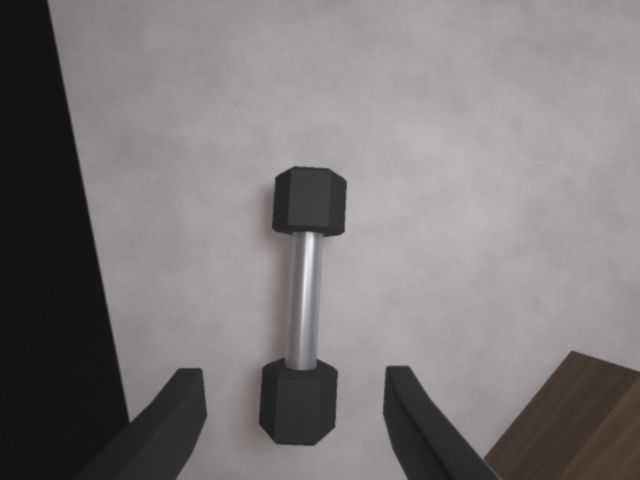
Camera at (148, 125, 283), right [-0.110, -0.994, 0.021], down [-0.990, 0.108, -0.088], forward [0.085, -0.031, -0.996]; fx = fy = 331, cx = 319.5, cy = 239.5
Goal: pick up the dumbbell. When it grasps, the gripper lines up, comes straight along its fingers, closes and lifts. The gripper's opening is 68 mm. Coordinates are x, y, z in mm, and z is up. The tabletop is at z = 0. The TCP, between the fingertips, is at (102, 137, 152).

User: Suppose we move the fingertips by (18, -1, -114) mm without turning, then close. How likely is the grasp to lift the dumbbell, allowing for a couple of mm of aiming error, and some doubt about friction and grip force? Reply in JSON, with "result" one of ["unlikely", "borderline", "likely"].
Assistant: {"result": "unlikely"}
